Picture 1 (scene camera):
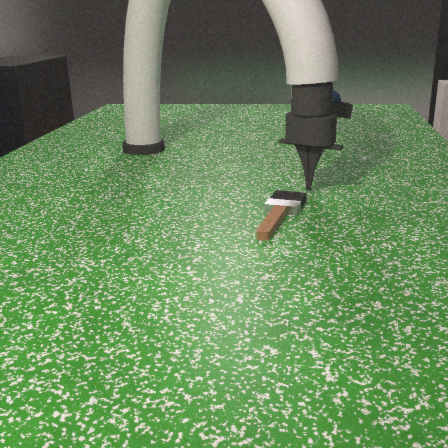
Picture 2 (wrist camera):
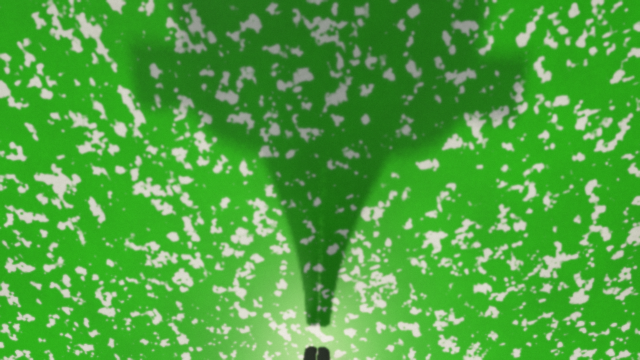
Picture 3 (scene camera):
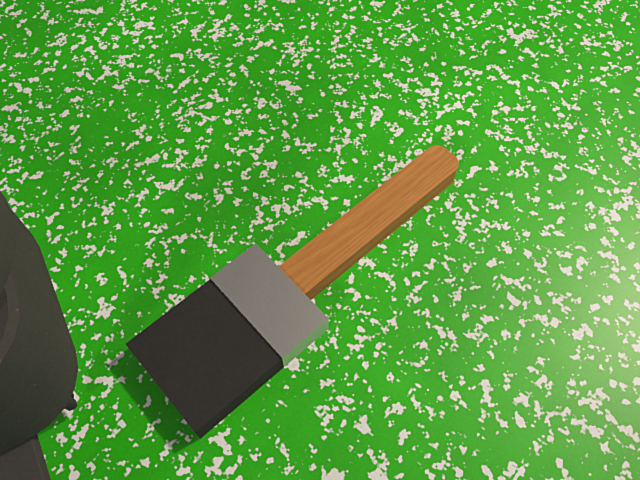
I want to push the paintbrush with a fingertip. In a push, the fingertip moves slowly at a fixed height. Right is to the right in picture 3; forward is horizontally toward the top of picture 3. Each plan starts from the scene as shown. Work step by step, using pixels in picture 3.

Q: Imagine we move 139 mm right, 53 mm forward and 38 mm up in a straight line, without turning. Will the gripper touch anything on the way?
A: Path of the gripper's tip: (70, 400) to (409, 242)
Height above the table: 6 mm to 44 mm
Nothing is in the way.
Answer: No

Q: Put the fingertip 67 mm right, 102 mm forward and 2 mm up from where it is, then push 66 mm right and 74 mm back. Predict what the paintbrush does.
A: Center of mass: (288, 288)
Path: (246, 189) to (390, 333)
Looking along the push, its line passes 19 mm left of the center of mass.
Pushing on the left turns it clockwise.
Answer: It slides, and turns clockwise by about 40° (seen from above).

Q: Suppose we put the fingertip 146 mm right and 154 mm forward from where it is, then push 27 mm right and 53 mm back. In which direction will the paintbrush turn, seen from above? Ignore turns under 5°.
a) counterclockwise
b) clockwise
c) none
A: Center of mass: (288, 288)
Path: (401, 108) to (463, 193)
Looking along the push, its line passes 98 mm left of the center of mass.
Pushing on the left turns it clockwise.
Answer: b

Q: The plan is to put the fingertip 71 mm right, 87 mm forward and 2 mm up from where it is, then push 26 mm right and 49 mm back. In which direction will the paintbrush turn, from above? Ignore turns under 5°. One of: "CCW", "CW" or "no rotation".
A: Center of mass: (288, 288)
Path: (251, 216) to (306, 313)
Looking along the push, its line passes 1 mm left of the center of mass.
The fingertip meets that side 76° from head-on, so it slides along it, and the force ends up left of the center of mass.
That turns it clockwise.
Answer: CW

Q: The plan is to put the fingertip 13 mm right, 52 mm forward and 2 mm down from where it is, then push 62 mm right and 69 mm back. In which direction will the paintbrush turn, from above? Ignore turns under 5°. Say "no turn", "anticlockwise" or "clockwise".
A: Center of mass: (288, 288)
Path: (122, 287) to (249, 442)
Looking along the push, its line passes 55 mm right of the center of mass.
Pushing on the right turns it counterclockwise.
Answer: anticlockwise

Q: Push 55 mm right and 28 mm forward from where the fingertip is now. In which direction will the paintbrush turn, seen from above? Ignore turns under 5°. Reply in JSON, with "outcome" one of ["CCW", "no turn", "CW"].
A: Center of mass: (288, 288)
Path: (70, 400) to (208, 334)
Looking along the push, its line passes 4 mm right of the center of mass.
That leaves almost no lever to turn it.
Answer: {"outcome": "no turn"}

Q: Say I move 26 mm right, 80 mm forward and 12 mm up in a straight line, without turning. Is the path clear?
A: Path of the gripper's tip: (70, 400) to (150, 219)
Height above the table: 6 mm to 19 mm
Nothing is in the way.
Answer: Yes

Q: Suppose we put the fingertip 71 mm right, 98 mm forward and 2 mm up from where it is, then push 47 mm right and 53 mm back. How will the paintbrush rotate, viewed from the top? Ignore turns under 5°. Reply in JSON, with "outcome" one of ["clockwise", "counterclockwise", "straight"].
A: Center of mass: (288, 288)
Path: (253, 197) to (354, 297)
Looking along the push, its line passes 19 mm left of the center of mass.
Pushing on the left turns it clockwise.
Answer: {"outcome": "clockwise"}
